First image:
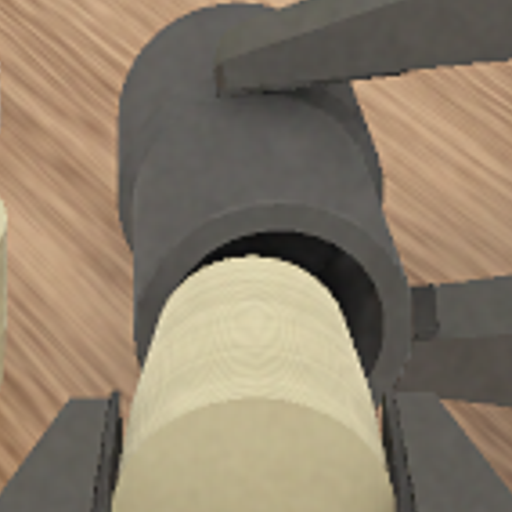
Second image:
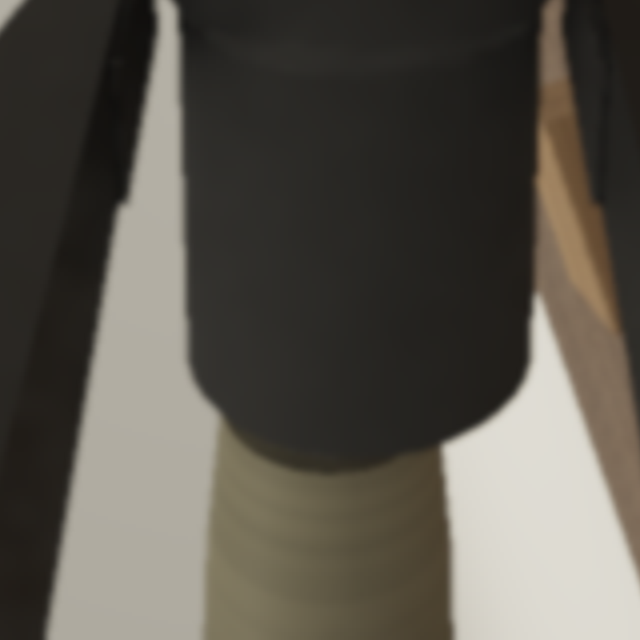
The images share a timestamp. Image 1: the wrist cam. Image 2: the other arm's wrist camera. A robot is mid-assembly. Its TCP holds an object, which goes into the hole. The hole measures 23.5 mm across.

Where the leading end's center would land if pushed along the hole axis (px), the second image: [329, 328]
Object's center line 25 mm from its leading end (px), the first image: [253, 476]
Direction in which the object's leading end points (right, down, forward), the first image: [-0.02, -0.37, 0.93]
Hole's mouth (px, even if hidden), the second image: [359, 346]
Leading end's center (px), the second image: [330, 396]
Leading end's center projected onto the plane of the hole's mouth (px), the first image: [246, 313]
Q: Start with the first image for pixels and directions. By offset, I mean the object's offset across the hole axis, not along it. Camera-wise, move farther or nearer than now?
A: Farther
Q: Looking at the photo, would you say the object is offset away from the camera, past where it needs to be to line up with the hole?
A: No
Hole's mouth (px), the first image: [275, 331]
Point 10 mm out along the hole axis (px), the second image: [359, 444]
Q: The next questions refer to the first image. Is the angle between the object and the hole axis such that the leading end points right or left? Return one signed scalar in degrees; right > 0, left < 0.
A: 3.6
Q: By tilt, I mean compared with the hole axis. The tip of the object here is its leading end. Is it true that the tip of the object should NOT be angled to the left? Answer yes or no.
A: no
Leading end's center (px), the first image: [251, 344]
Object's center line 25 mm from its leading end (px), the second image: [329, 614]
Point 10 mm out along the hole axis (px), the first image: [283, 377]
